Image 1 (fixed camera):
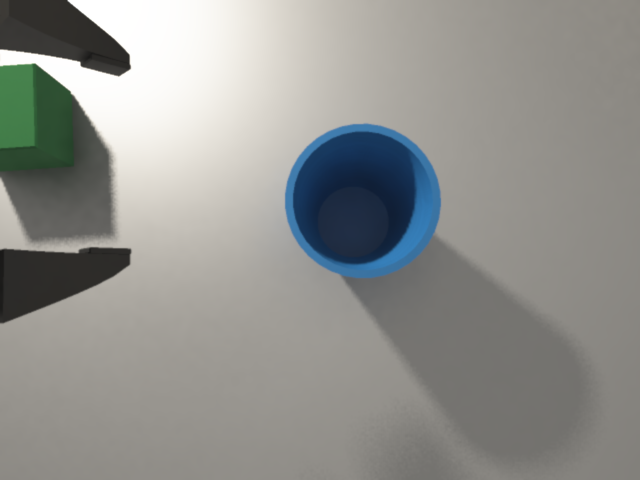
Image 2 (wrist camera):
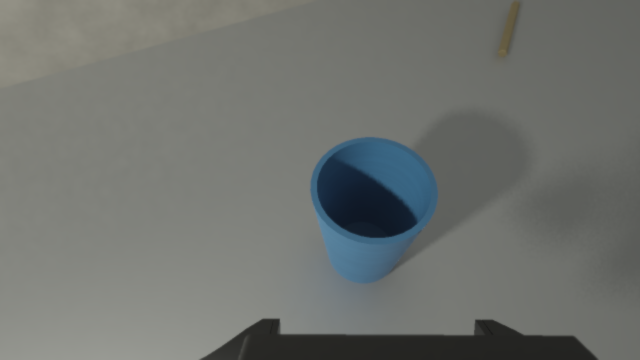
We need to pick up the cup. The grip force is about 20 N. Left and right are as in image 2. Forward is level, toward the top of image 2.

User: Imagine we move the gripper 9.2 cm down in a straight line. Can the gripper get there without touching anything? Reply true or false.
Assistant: true
